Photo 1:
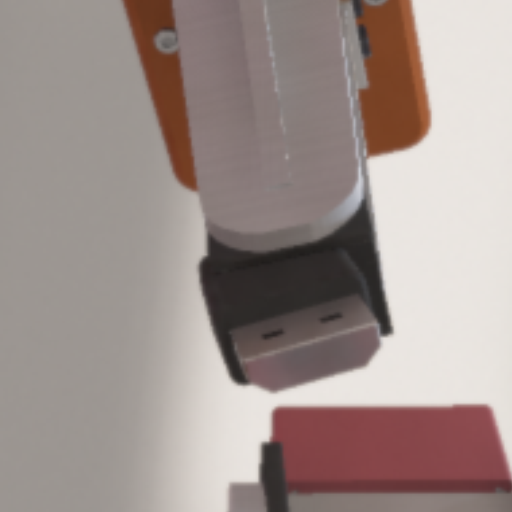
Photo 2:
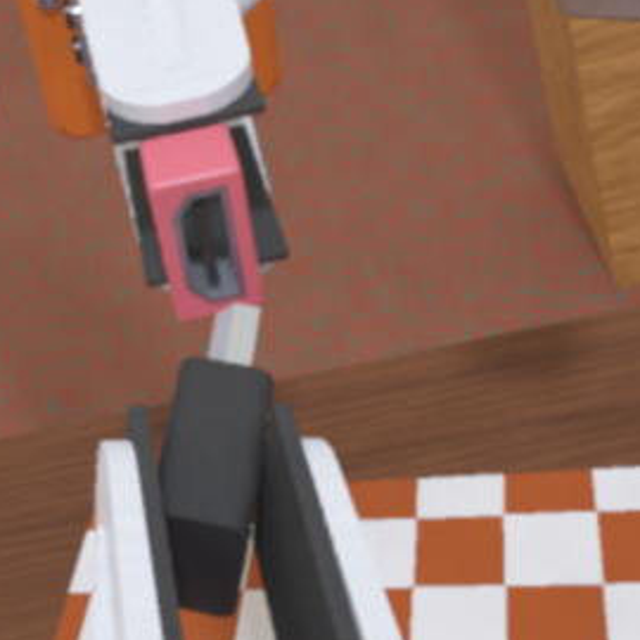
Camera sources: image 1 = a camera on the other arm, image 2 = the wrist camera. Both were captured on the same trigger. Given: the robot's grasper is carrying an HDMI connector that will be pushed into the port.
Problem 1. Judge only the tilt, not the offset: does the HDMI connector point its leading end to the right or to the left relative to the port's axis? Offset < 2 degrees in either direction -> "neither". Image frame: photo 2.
Right

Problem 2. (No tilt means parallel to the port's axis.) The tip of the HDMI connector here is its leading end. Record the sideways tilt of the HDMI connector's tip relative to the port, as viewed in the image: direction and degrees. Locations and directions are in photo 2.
Right, 18°

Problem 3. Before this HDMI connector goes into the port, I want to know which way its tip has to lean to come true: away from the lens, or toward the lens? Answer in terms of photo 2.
Away from the lens

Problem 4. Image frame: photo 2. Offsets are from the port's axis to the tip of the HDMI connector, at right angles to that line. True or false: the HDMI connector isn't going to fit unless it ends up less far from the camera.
True

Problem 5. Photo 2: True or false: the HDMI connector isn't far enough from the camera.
False

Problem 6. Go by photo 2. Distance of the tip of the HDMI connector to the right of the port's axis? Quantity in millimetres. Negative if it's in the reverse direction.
0

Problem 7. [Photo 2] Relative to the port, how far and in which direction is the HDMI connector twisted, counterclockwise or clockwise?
It's twisted 14° clockwise.

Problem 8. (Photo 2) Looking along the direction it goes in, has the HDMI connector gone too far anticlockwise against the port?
No
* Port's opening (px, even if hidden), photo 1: [377, 446]
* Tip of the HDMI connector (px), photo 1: [315, 361]
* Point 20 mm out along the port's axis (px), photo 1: [353, 314]
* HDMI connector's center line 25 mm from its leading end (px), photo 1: [272, 283]
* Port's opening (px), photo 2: [208, 248]
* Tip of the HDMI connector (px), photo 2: [233, 345]
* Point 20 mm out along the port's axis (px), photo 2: [237, 361]
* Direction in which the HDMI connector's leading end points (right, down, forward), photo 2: [0.24, -0.65, 0.72]
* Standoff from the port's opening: 12 mm
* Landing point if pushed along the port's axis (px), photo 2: [216, 279]
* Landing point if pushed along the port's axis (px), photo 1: [327, 444]

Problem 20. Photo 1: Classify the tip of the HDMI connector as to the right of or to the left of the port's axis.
Left

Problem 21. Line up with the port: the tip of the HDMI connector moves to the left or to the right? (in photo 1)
Right

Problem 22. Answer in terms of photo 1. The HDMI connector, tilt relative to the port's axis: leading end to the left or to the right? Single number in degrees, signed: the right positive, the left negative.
9

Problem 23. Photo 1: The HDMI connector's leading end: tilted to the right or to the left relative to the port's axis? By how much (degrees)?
Right, 9 degrees
